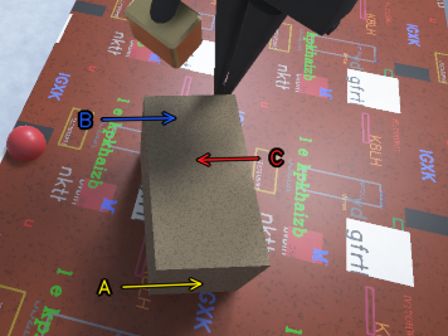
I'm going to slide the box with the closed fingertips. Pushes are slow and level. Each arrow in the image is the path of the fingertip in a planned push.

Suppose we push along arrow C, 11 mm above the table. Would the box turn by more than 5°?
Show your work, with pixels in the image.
The push goes from [258, 158] to [198, 160].
In the image, it goes mostly left.
The center of mass is at [191, 196]. Projected to the push's height, it's at [185, 211].
The push's line passes above the center of mass.
Pushing left, above the center of mass, turns it counterclockwise.
Answer: Yes
